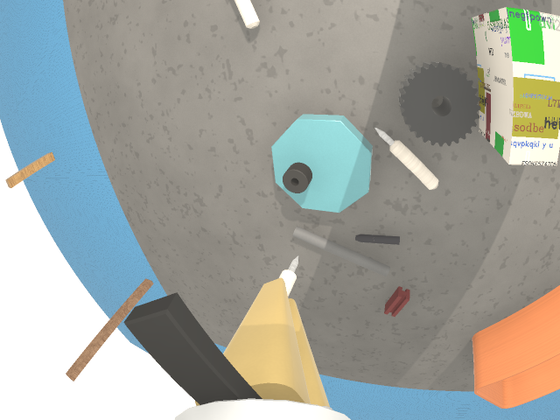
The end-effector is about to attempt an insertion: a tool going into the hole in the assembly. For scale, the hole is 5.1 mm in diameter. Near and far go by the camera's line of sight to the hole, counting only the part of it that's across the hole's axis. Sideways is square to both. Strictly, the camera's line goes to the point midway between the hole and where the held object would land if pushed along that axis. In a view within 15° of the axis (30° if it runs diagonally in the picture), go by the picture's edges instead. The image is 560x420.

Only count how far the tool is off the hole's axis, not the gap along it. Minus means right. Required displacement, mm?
22.5 mm

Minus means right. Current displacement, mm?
-22.5 mm

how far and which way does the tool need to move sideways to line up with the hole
22.5 mm left

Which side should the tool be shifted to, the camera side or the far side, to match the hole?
The camera side, 27.3 mm.

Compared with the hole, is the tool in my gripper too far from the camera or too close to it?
It's too far from the camera.
